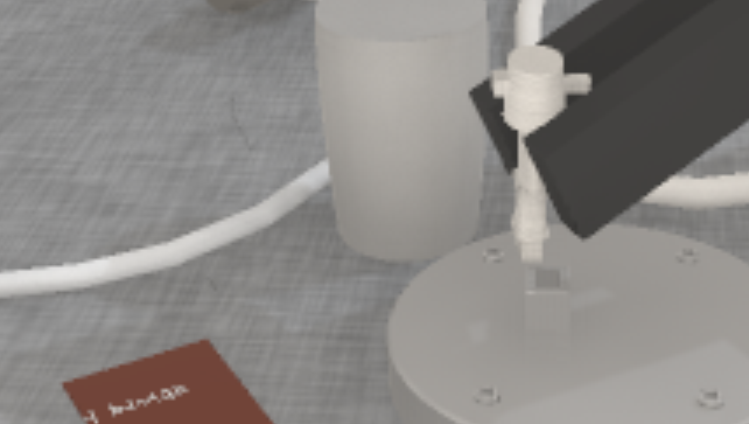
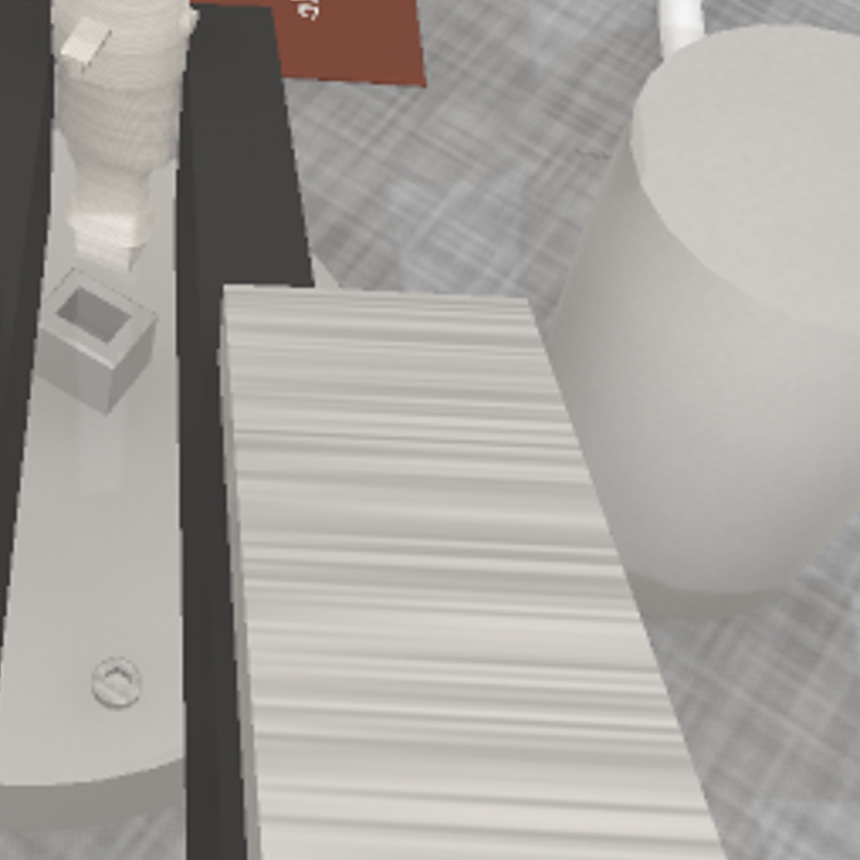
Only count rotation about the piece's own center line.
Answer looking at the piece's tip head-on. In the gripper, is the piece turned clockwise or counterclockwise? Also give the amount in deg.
22.6° counterclockwise
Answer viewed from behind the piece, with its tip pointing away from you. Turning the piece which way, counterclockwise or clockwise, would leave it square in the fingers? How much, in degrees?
22.6° counterclockwise
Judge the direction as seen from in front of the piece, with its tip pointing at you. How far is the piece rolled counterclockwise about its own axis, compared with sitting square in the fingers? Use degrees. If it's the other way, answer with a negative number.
22.6
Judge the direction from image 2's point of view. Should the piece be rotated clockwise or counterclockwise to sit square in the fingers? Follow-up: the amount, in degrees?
22.6° counterclockwise
